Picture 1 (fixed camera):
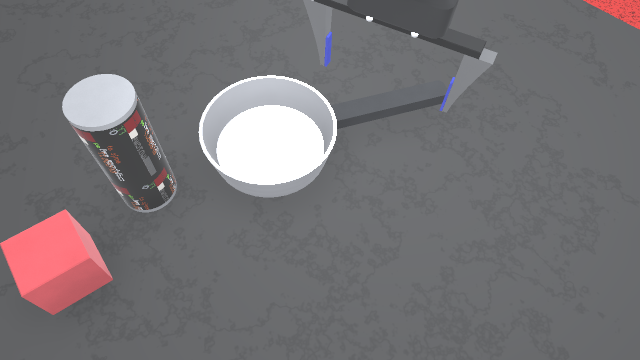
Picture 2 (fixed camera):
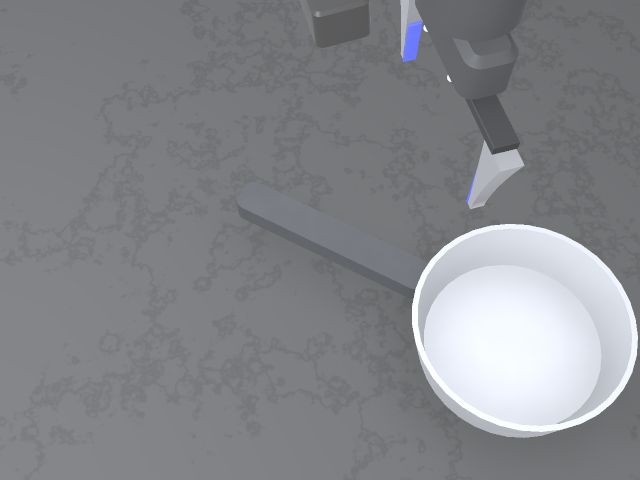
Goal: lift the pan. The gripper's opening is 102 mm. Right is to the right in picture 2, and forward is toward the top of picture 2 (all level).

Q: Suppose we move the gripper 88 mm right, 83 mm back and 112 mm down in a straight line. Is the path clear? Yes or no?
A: No
